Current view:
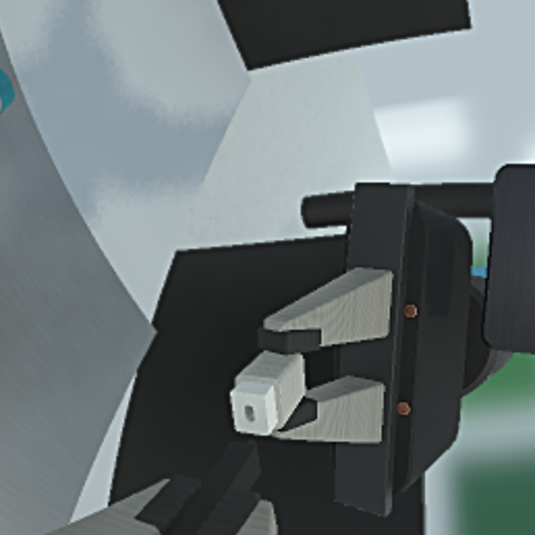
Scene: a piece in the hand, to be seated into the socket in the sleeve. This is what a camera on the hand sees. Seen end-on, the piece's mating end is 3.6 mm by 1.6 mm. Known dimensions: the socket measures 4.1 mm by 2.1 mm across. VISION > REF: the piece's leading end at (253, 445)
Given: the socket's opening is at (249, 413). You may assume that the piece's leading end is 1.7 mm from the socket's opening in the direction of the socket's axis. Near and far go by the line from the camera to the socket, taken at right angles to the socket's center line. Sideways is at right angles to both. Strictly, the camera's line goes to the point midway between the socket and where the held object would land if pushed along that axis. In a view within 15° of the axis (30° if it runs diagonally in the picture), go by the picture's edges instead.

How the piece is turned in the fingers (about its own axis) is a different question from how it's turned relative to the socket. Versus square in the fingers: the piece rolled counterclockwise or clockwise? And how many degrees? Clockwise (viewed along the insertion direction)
Hard to tell from this view: probably between 11° clockwise and 27° counterclockwise. I'd look again from closer, or from another side.

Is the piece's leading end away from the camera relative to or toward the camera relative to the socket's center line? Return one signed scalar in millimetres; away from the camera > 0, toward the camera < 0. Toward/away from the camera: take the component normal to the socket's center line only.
5.2

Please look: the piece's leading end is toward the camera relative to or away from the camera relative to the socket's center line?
Away

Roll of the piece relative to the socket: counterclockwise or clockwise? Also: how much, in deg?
Hard to tell from this view: probably between 28° clockwise and 9° counterclockwise. I'd look again from closer, or from another side.

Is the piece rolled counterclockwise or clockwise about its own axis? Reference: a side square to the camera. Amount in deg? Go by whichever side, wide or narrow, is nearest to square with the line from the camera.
Can't tell exactly from this view: probably between 5° counterclockwise and 43° counterclockwise. A closer look or another angle would help.

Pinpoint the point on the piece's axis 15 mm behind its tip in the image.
(228, 483)

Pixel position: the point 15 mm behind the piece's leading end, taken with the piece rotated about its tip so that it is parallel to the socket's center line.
(225, 483)

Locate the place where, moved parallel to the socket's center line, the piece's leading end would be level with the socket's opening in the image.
(255, 442)

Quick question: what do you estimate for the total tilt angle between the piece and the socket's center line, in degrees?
3°
